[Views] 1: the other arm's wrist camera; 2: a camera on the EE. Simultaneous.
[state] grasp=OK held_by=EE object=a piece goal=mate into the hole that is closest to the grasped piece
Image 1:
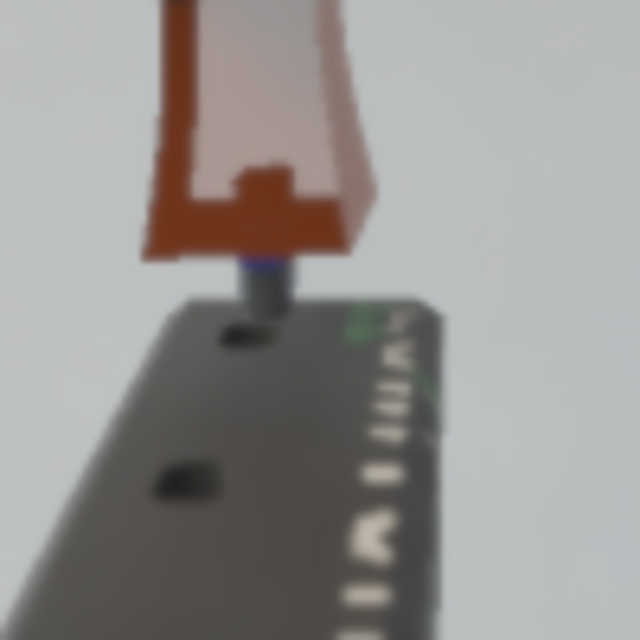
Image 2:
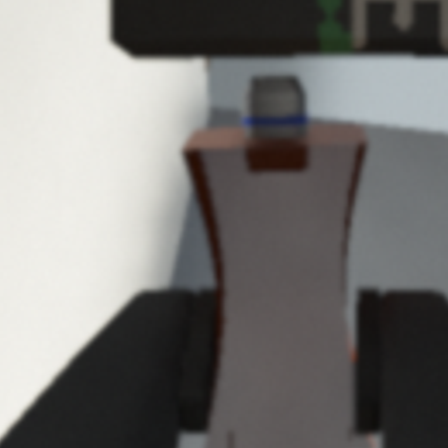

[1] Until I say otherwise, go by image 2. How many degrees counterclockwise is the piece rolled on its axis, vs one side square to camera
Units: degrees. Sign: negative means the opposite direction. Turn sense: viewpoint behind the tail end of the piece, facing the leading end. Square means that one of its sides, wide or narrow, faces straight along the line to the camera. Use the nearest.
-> +2
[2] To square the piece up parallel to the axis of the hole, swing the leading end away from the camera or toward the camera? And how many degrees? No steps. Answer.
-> away, 2°
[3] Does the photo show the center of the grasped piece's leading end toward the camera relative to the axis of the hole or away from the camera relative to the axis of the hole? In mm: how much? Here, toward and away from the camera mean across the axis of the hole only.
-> toward, 1.5 mm
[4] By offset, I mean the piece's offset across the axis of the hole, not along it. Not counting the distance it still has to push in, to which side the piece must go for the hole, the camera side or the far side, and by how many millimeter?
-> To the far side, 1.5 mm.
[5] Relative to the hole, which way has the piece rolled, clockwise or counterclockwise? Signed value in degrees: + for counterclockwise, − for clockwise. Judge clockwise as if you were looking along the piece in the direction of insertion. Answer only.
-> -3
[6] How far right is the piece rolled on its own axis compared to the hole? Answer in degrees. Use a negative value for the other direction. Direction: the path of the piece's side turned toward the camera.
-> +3
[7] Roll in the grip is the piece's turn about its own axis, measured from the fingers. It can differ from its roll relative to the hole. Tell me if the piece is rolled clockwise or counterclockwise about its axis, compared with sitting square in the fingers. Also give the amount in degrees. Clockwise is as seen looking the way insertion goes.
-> clockwise, 4°
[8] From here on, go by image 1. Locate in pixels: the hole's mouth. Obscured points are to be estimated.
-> (249, 335)
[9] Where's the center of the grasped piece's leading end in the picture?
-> (270, 311)
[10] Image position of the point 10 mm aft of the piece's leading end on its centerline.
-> (261, 144)
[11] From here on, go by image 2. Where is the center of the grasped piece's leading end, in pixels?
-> (274, 75)
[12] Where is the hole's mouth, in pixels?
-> (260, 53)
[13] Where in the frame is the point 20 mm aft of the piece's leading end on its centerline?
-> (282, 298)
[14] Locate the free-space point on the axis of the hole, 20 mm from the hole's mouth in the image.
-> (264, 277)
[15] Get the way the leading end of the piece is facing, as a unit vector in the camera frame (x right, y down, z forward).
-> [-0.01, -0.95, -0.32]
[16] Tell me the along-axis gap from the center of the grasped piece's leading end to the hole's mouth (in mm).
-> 1.8 mm
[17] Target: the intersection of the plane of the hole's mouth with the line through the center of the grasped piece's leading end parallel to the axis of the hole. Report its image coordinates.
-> (274, 54)
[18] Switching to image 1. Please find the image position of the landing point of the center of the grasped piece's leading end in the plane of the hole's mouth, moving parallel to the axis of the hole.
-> (271, 341)
